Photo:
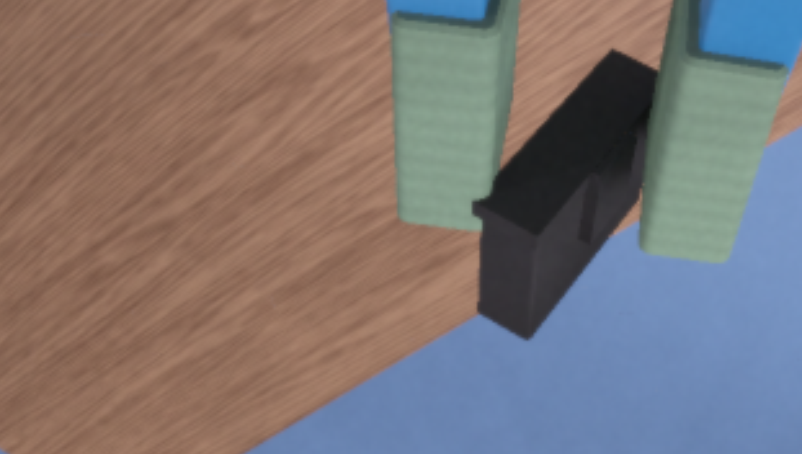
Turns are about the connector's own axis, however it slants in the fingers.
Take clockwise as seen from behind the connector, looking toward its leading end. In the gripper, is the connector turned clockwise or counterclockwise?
Clockwise
